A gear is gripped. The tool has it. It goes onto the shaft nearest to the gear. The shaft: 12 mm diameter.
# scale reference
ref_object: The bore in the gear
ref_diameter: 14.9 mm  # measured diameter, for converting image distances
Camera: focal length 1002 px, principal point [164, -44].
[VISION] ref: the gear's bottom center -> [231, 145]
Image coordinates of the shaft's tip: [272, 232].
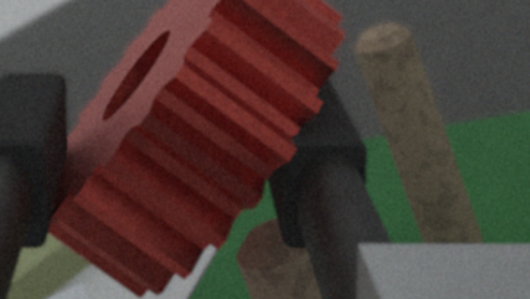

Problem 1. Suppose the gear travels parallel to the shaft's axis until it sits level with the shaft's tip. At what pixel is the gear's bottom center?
[267, 239]
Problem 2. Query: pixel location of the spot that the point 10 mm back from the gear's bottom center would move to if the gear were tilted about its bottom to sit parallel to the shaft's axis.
[205, 79]
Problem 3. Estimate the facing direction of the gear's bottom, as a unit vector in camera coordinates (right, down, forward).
[0.79, 0.60, 0.11]
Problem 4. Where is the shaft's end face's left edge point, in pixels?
[245, 242]
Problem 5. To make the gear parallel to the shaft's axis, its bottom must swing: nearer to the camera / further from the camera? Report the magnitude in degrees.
further, 3 degrees
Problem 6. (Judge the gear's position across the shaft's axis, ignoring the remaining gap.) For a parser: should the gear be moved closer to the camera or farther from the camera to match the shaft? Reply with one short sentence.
It should be moved farther from the camera.
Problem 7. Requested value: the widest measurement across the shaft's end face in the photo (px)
57 px
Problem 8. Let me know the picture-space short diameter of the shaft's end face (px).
26 px
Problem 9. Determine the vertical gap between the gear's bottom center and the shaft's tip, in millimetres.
14.6 mm
